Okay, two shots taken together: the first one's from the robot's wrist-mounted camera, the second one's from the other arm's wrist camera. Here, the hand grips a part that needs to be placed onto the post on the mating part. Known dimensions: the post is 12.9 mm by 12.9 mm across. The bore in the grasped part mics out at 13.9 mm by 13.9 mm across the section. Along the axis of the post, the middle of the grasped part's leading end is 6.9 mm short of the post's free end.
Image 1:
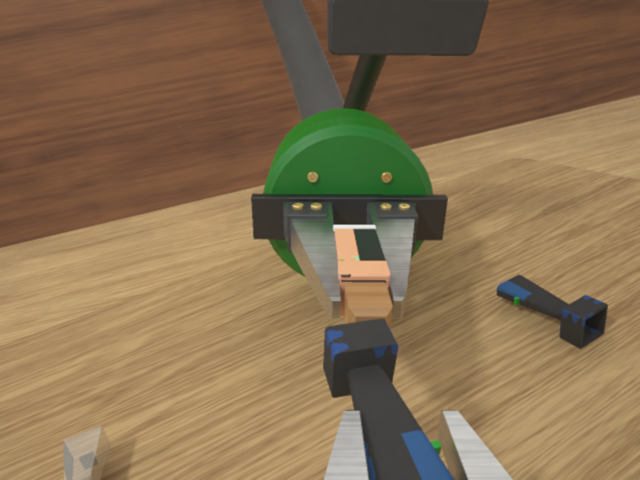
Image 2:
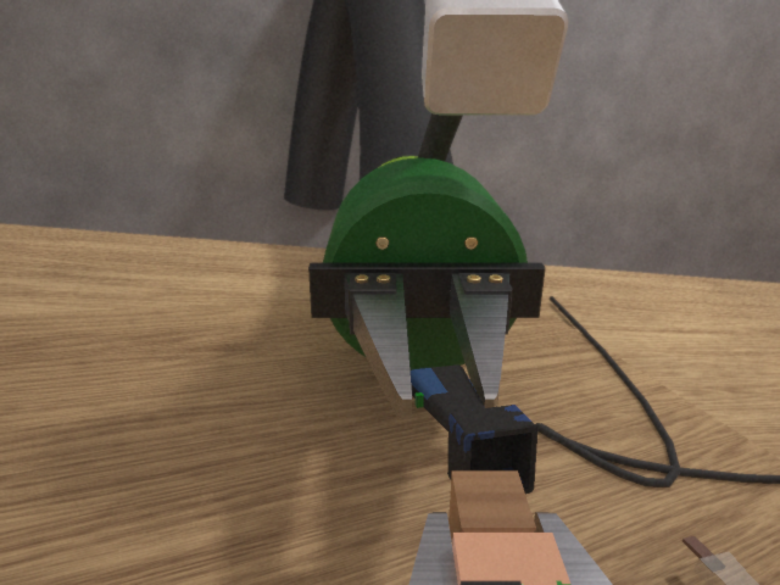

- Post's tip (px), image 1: (370, 329)
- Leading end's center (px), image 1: (353, 344)
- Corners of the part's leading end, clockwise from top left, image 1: (324, 325), (385, 316), (379, 360), (322, 370)
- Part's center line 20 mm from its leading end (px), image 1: (377, 404)
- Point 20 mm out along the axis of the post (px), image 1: (379, 377)
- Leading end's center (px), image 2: (500, 465)
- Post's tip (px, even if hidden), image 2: (480, 489)
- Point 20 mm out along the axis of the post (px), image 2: (466, 427)
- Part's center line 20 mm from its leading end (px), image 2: (466, 420)
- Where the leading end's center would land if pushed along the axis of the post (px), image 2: (507, 488)
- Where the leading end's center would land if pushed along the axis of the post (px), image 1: (351, 329)
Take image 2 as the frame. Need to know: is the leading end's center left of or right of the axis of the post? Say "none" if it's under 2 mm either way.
Right
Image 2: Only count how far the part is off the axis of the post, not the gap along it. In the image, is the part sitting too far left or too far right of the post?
Right
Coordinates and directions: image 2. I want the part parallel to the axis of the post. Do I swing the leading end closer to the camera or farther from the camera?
Farther
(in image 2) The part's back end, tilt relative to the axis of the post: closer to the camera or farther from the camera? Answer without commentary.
Farther
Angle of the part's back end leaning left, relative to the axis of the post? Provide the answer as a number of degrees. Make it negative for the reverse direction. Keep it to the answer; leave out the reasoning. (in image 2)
15
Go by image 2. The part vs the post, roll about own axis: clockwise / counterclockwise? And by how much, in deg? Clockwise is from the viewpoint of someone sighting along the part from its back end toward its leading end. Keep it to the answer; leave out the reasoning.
0°
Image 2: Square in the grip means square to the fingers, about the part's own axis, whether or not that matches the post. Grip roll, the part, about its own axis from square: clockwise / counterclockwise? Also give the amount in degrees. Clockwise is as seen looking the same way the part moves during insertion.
1° clockwise
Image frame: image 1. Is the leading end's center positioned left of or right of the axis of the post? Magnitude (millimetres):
5.4 mm left
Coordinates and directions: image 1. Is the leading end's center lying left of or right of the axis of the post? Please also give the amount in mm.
5.4 mm left
